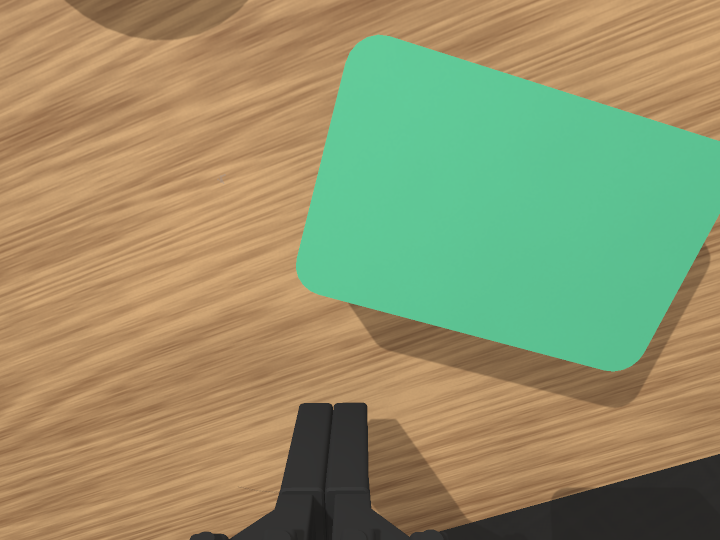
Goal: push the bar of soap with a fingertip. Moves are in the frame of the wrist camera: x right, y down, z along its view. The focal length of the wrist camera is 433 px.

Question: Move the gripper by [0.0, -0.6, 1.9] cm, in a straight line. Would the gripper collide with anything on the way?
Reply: Yes.

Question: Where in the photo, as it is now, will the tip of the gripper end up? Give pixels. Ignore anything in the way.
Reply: [337, 390]

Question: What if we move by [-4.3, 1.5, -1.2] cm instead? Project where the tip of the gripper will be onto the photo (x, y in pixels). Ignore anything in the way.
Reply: [176, 498]
